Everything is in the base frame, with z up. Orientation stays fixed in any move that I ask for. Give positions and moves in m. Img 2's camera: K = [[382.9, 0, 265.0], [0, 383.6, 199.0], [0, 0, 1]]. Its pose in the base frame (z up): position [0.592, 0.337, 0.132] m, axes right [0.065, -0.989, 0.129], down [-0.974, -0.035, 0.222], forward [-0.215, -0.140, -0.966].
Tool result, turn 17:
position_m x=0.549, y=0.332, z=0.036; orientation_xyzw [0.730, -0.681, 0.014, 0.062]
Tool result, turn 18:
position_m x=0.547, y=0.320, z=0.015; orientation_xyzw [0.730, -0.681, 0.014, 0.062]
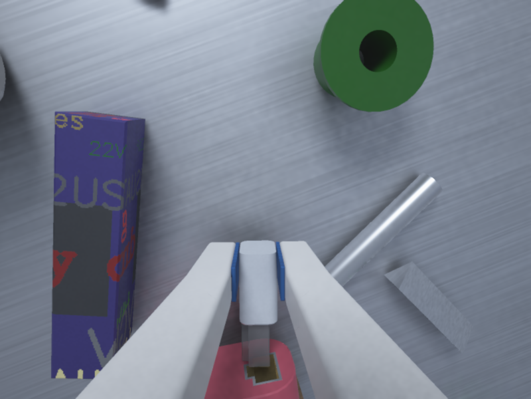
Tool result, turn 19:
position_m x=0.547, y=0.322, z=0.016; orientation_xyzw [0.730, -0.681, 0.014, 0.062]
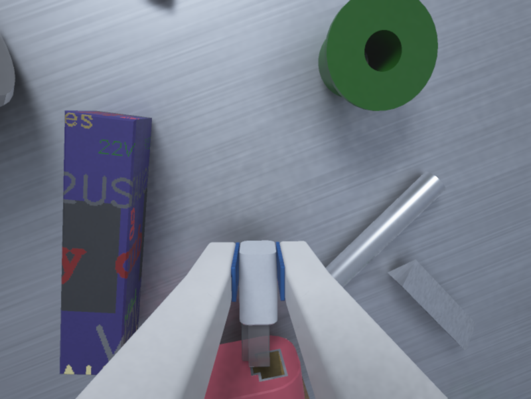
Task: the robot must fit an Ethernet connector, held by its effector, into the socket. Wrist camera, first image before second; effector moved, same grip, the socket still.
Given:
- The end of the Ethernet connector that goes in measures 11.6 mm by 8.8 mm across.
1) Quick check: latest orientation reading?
[0.730, -0.681, 0.014, 0.062]
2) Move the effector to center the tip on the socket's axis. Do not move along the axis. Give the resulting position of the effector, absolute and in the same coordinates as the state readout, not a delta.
x=0.548, y=0.319, z=0.019
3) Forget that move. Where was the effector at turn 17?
x=0.549, y=0.332, z=0.036
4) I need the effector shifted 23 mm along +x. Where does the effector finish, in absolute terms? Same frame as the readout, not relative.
x=0.570, y=0.322, z=0.016
